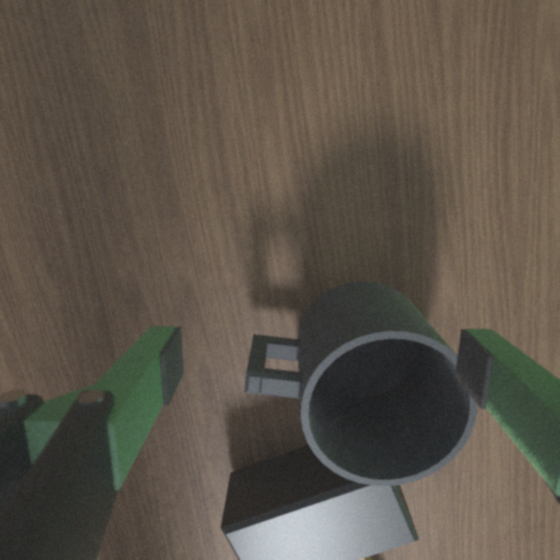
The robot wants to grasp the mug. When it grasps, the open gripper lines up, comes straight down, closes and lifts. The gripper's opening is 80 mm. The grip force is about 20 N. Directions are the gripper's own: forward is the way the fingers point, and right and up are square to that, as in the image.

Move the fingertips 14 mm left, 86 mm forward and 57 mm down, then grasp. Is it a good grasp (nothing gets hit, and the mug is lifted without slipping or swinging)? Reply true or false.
true

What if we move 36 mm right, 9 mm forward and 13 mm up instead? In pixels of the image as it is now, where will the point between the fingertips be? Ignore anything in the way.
[437, 299]

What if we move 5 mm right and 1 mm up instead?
[336, 347]
